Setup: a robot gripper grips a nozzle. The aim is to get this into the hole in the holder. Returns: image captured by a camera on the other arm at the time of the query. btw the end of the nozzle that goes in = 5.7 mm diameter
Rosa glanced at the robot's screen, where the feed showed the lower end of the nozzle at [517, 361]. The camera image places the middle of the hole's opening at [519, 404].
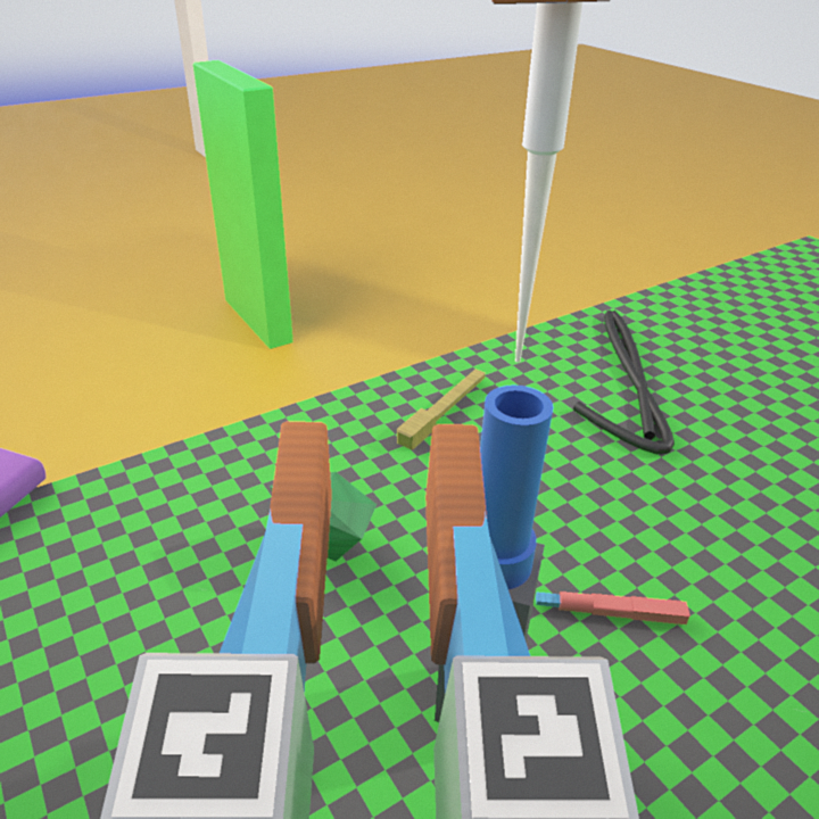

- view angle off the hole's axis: 55 degrees
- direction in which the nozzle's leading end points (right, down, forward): [-0.01, 0.81, 0.59]
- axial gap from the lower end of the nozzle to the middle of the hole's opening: 20 mm
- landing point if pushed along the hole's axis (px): [508, 428]
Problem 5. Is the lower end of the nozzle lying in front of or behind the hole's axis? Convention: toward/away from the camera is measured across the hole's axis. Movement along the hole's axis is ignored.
in front
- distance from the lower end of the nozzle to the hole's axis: 11 mm
